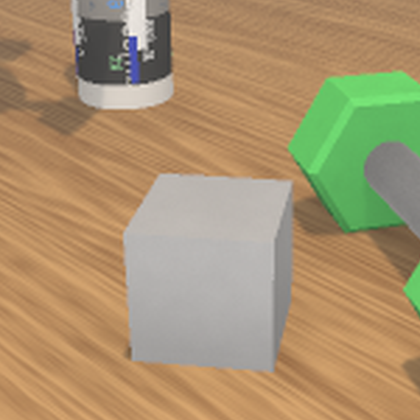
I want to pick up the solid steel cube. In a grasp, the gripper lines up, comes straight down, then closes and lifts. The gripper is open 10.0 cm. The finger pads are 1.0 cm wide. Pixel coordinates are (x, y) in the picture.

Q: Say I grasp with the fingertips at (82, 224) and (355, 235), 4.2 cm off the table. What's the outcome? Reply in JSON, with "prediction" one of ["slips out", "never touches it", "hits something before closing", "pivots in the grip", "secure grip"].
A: {"prediction": "secure grip"}
